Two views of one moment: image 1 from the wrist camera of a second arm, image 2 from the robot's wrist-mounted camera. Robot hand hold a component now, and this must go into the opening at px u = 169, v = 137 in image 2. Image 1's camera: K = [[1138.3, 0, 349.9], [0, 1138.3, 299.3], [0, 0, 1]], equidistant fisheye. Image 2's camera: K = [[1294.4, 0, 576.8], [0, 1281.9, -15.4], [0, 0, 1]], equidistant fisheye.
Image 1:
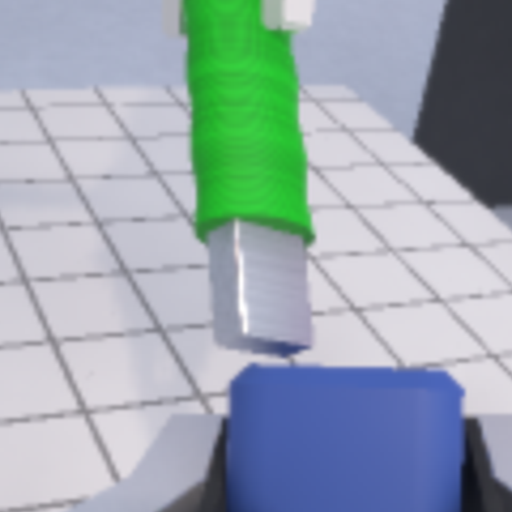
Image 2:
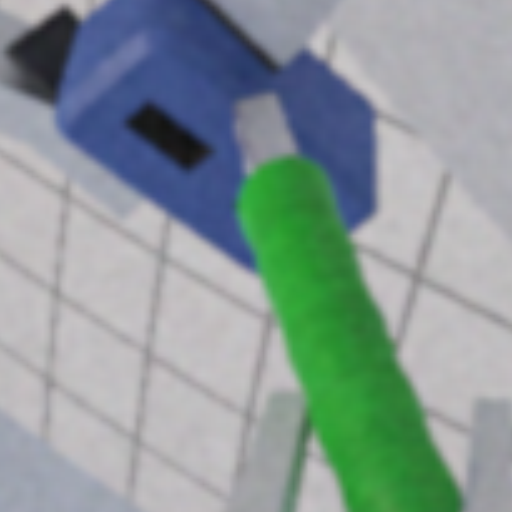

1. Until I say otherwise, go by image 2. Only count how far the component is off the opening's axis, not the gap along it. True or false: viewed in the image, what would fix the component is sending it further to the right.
False
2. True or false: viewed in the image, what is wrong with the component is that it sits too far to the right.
True
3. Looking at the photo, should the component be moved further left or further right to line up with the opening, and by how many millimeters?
Further left, 11.6 mm
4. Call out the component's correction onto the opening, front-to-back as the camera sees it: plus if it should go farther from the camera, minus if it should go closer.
+5.1 mm
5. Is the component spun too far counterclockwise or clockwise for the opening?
Clockwise
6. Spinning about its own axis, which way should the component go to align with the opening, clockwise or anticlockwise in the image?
It should go anticlockwise.
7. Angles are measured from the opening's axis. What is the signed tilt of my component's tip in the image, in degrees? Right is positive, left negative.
-17°
